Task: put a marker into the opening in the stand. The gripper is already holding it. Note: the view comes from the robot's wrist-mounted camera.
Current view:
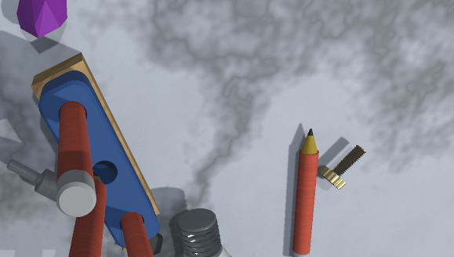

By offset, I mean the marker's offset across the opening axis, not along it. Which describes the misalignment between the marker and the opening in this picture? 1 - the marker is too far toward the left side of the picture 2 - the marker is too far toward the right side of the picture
1
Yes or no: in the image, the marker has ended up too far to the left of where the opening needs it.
Yes
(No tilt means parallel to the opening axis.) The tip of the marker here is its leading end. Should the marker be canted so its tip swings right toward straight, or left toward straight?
Left
